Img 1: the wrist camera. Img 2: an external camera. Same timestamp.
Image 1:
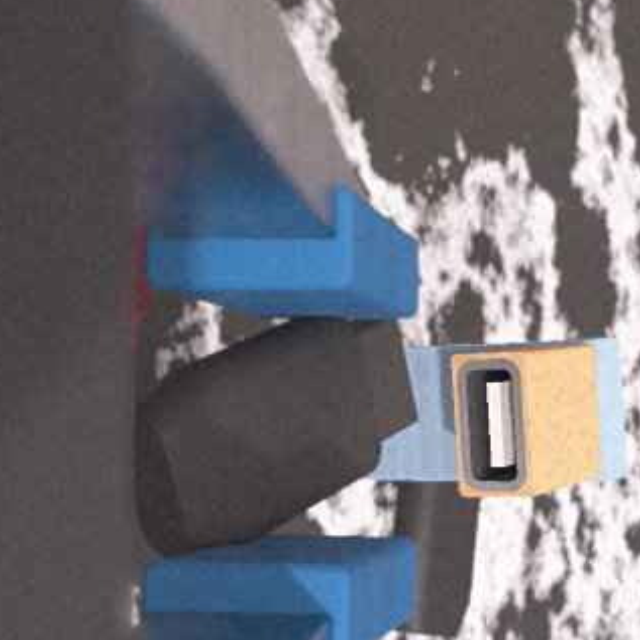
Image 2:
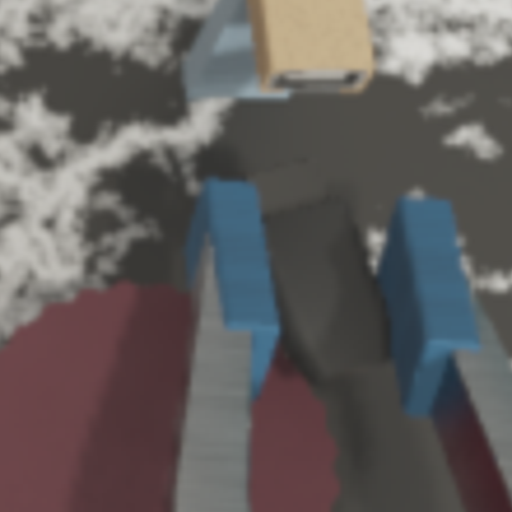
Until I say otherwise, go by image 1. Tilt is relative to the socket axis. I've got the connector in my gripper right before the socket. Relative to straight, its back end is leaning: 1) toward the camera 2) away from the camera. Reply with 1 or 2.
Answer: 2
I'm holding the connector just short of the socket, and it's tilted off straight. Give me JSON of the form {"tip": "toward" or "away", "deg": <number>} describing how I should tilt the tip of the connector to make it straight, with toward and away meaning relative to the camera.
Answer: {"tip": "away", "deg": 7}
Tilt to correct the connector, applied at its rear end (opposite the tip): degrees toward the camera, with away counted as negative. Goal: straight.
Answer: 7°
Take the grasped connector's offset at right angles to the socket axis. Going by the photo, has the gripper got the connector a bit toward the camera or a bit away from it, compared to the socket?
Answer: A bit away from the camera, 2.9 mm.
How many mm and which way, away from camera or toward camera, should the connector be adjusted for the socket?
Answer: 2.9 mm toward the camera.
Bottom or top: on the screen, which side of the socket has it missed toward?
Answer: top
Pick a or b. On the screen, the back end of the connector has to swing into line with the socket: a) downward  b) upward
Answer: b
